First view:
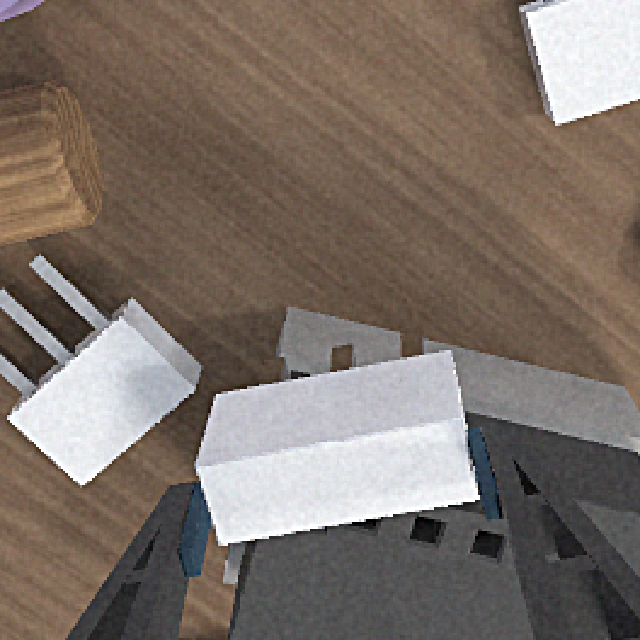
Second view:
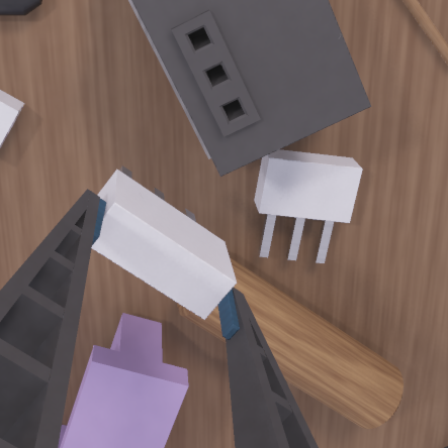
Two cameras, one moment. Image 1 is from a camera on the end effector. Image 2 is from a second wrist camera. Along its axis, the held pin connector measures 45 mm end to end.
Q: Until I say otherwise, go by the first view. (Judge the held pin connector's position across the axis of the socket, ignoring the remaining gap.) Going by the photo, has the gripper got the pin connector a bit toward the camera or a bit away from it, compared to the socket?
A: A bit toward the camera, 38.6 mm.
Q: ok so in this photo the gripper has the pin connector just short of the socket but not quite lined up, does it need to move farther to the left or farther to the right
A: farther to the right
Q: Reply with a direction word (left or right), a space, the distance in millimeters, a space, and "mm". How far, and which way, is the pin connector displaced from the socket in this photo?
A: left 12.5 mm
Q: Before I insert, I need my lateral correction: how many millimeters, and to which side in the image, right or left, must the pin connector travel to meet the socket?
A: 12.5 mm, right
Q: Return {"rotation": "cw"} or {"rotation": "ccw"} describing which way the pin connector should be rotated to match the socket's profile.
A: {"rotation": "cw"}
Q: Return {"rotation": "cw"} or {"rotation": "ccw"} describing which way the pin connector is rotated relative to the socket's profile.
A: {"rotation": "ccw"}
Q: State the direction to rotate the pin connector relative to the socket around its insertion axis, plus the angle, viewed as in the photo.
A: clockwise, 27°
